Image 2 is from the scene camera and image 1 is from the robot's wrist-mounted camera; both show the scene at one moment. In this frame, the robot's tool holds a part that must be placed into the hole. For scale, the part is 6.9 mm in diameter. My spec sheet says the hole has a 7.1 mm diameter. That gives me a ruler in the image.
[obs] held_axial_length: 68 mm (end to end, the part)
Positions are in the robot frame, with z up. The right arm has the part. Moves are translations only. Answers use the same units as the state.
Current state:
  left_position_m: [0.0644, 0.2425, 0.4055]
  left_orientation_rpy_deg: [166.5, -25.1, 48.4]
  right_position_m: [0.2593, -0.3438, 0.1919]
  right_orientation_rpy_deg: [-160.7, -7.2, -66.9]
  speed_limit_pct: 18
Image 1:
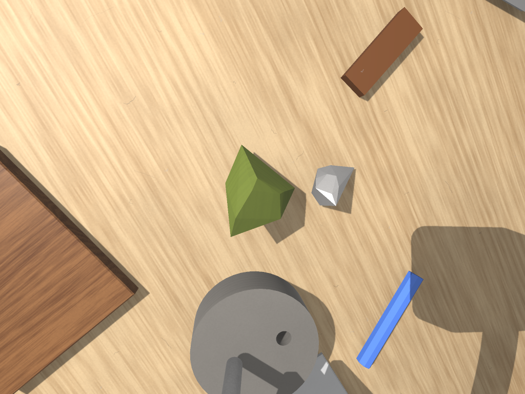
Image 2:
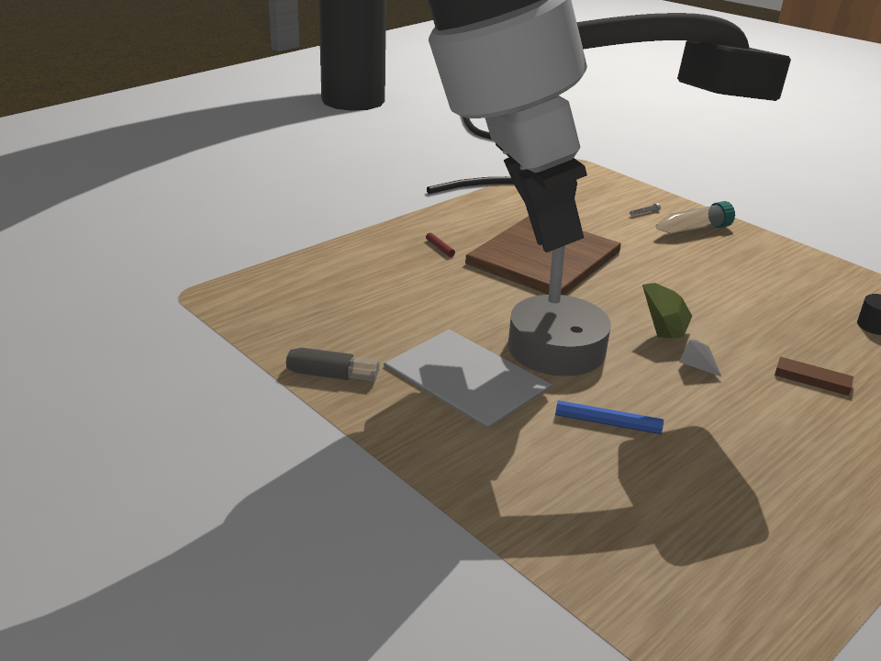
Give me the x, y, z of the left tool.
[0.0644, 0.2425, 0.4055]
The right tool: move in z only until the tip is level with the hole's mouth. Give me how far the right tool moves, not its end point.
[0.0000, 0.0000, -0.0066]
